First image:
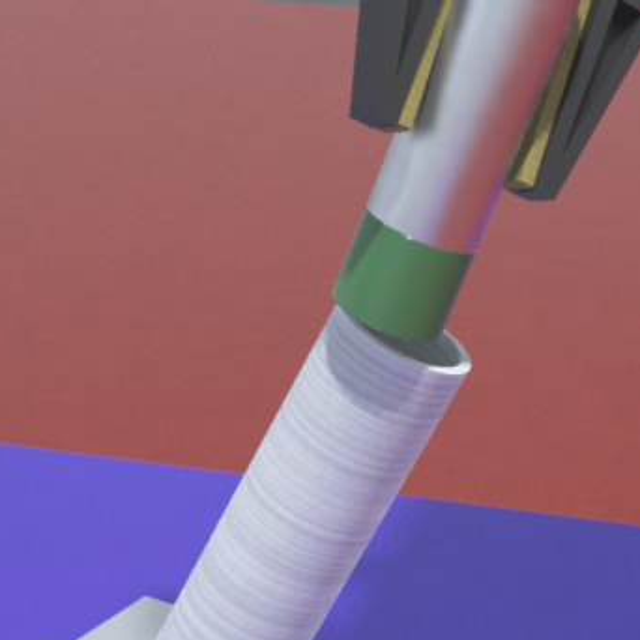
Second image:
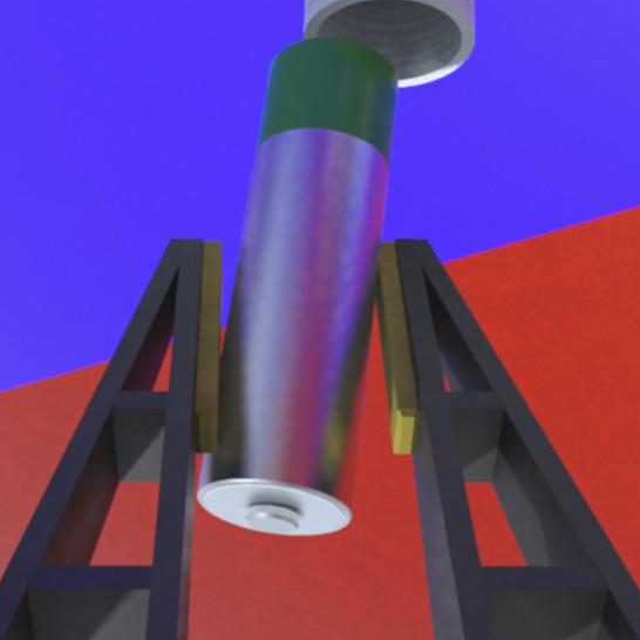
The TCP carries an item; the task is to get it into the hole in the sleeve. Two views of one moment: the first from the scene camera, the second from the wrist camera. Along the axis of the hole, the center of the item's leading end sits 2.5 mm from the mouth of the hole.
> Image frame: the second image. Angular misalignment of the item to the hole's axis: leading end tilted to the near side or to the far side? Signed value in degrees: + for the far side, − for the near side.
5
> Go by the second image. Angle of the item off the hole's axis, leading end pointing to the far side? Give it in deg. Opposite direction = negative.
5
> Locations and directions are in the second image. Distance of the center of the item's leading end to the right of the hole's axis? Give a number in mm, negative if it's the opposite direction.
-5.8
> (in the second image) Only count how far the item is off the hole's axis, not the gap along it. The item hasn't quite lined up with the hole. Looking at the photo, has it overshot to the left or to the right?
It has overshot to the left.
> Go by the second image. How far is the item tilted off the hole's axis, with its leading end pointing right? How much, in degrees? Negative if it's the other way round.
4
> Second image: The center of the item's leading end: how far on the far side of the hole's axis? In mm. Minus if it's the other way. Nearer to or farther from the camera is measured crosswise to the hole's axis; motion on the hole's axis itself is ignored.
3.2
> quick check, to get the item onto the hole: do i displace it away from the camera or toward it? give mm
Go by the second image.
toward the camera, 3.2 mm
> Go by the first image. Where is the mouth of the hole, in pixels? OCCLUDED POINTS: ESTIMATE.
(405, 331)
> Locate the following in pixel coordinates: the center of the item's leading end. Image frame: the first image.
(385, 316)
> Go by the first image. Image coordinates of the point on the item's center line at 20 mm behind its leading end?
(446, 166)
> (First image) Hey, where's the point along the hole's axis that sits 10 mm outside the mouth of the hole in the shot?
(443, 264)
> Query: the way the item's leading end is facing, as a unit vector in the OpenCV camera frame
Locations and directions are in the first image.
[-0.36, 0.86, 0.35]
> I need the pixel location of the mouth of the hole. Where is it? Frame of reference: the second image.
(388, 41)
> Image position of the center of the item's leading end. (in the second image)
(334, 76)
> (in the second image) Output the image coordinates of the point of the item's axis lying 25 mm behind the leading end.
(306, 273)
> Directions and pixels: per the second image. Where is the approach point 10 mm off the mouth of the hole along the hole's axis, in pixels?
(386, 121)
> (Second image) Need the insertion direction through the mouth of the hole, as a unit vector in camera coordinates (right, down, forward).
[0.06, -0.91, 0.42]
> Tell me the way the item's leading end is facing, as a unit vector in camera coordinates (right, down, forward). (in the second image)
[0.14, -0.86, 0.49]
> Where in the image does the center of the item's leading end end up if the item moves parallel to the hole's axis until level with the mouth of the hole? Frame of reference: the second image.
(334, 57)
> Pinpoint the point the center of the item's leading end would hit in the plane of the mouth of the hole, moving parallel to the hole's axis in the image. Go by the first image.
(376, 333)
